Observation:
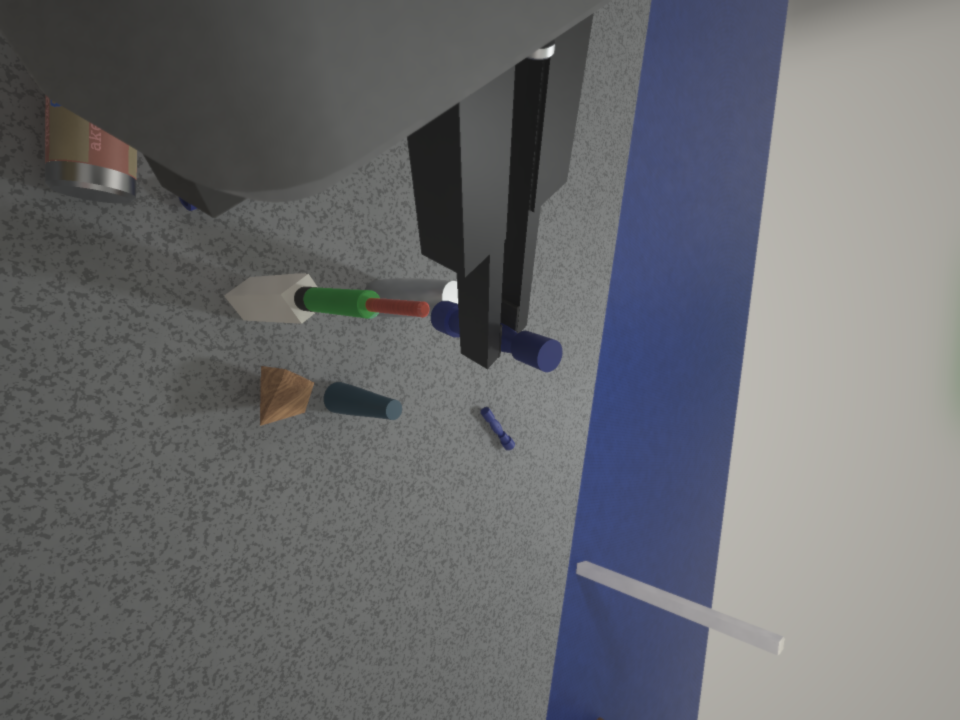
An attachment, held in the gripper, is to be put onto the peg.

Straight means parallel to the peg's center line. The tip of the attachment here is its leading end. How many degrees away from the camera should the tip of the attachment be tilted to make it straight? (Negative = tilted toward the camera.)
-8°
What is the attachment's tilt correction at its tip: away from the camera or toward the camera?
The tip needs 8° toward the camera.
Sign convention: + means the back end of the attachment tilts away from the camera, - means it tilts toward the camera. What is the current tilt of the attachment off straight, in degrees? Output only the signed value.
-8
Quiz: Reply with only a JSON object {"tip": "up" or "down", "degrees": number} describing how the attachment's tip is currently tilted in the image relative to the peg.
{"tip": "up", "degrees": 8}
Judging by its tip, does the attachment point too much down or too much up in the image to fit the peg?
up
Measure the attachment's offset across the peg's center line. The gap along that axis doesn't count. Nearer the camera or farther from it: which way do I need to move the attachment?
Nearer the camera.
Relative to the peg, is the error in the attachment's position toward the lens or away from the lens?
Away from the lens
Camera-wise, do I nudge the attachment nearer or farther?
nearer
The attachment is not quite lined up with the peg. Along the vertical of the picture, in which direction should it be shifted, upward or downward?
Upward
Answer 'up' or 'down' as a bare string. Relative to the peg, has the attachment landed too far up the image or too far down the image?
down
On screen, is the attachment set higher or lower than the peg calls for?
lower
